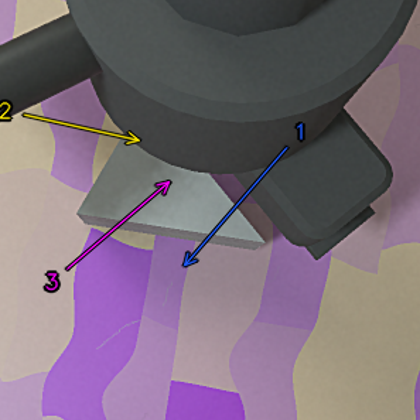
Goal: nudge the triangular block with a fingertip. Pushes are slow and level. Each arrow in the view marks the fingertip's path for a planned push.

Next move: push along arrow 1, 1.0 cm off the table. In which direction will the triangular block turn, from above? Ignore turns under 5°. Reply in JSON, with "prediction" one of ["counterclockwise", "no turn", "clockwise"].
{"prediction": "clockwise"}
